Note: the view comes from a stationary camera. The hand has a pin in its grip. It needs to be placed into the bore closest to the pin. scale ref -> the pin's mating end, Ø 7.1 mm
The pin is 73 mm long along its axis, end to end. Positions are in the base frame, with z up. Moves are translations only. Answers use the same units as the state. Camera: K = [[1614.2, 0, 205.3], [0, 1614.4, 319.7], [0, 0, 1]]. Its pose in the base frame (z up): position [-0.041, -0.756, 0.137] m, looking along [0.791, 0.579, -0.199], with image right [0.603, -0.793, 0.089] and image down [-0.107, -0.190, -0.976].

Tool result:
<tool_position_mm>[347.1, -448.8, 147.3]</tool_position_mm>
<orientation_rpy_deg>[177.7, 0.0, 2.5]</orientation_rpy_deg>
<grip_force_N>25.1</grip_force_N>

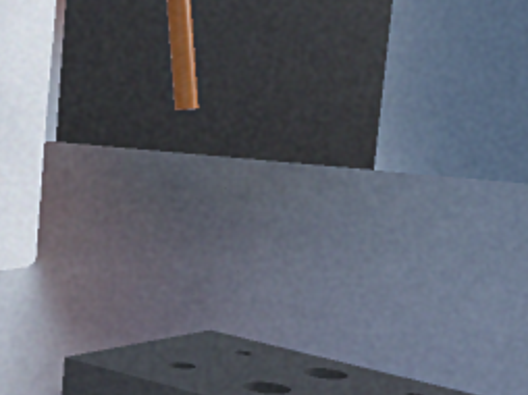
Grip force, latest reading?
25.1 N

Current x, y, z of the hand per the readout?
[347.1, -448.8, 147.3]

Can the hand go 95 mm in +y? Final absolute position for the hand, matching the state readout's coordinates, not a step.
[347.1, -353.8, 147.3]
